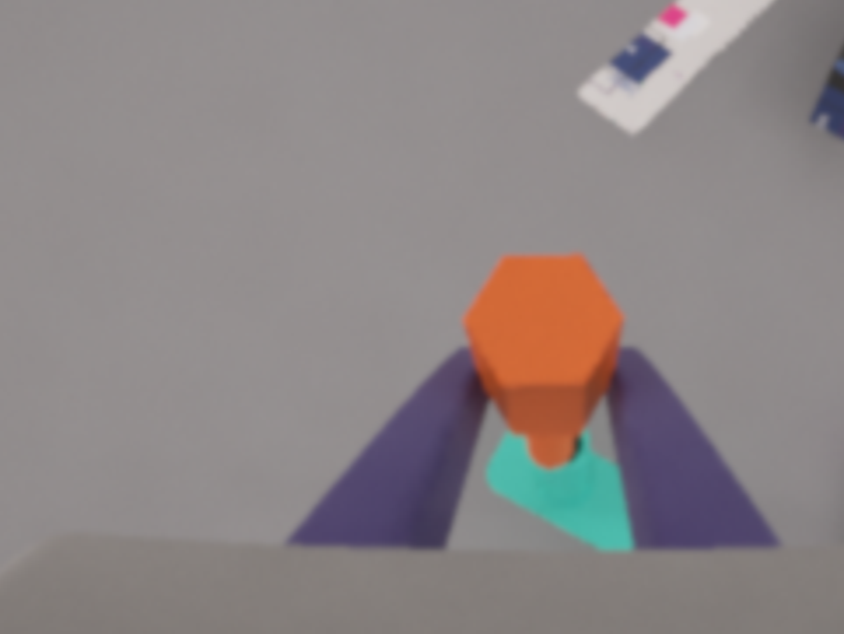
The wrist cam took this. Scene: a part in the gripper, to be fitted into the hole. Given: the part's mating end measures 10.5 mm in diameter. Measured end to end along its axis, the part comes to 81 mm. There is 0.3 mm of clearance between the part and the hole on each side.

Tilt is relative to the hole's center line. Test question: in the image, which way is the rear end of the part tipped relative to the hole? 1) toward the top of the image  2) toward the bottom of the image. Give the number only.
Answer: 1

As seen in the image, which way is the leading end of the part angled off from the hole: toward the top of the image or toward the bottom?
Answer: bottom

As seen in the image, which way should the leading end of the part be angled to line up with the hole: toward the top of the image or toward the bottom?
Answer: top

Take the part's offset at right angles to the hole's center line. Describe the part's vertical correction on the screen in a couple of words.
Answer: Move it up

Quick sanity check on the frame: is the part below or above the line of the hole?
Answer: Below

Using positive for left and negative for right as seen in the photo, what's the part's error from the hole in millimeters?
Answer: +2.3 mm

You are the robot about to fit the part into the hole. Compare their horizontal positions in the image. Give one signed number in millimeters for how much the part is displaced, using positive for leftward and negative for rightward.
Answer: +2.3 mm

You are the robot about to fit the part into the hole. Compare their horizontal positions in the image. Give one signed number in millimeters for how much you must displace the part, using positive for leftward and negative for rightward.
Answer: -2.3 mm
